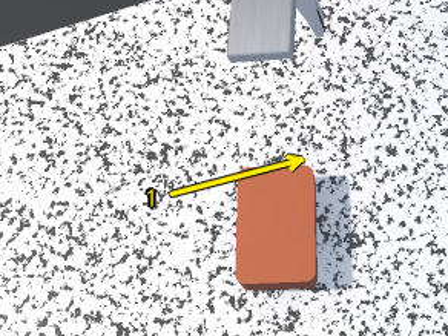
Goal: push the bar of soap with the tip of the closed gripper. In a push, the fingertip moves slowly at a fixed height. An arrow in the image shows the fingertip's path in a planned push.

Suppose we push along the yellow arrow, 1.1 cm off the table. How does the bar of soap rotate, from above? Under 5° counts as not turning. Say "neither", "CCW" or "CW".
CW

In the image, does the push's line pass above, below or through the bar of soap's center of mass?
Above it

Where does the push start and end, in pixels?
From [172, 193] to [301, 159]
